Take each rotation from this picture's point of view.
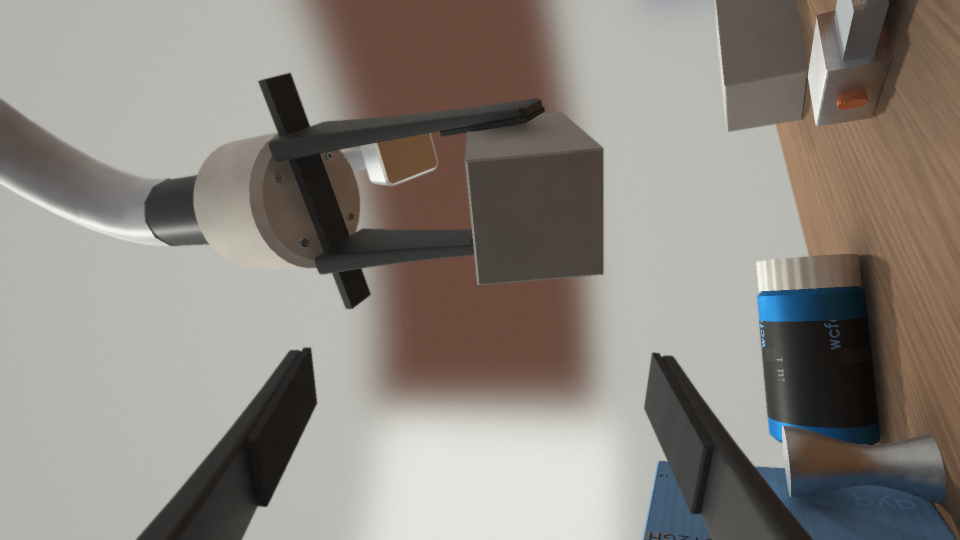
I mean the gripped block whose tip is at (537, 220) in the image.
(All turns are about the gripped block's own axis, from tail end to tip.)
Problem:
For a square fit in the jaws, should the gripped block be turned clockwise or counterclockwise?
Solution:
counterclockwise

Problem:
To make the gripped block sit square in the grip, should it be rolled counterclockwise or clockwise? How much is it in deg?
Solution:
counterclockwise, 9°
